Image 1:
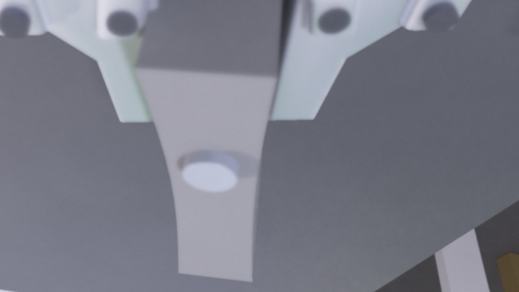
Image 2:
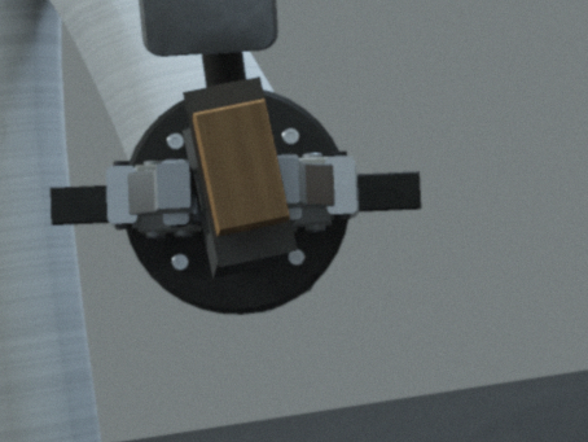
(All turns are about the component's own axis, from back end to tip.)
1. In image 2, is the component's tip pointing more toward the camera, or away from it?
Toward
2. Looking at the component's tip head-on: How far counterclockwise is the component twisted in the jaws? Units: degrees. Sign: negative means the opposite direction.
+9.5
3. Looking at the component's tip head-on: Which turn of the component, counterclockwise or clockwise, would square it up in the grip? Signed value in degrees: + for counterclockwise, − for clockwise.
-9.5
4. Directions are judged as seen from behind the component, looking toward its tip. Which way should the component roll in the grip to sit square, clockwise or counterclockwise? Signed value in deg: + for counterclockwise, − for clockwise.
+9.5
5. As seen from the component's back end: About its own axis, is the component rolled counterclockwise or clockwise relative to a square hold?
Clockwise
